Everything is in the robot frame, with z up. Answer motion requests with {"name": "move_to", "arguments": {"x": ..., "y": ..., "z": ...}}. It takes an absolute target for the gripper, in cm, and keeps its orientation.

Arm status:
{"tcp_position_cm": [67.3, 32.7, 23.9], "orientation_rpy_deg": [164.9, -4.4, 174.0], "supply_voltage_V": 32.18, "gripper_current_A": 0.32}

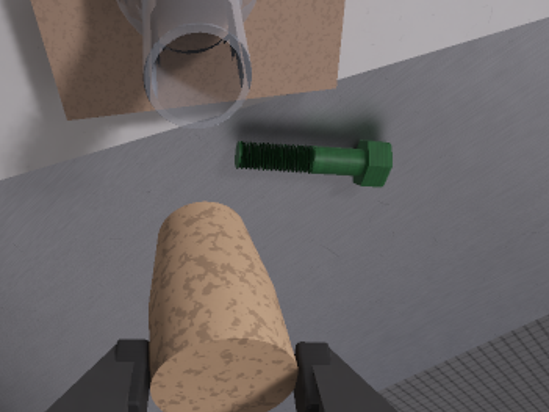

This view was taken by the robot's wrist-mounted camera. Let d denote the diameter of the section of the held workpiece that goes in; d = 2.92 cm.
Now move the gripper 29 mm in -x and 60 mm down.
{"name": "move_to", "arguments": {"x": 64.4, "y": 32.7, "z": 17.9}}

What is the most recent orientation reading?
[164.9, -4.4, 174.0]

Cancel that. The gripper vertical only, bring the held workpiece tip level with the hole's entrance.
{"name": "move_to", "arguments": {"x": 67.3, "y": 32.7, "z": 16.4}}
